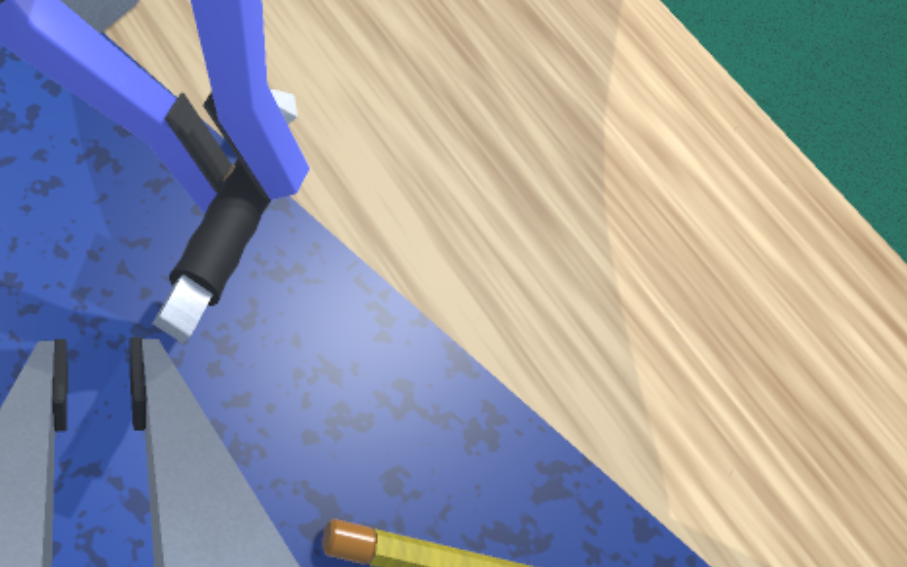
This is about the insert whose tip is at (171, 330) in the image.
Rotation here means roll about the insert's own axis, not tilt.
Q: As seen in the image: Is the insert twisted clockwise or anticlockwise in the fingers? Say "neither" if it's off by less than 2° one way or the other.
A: anticlockwise
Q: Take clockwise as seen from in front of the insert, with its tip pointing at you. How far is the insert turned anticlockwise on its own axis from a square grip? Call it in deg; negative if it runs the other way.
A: 28.3
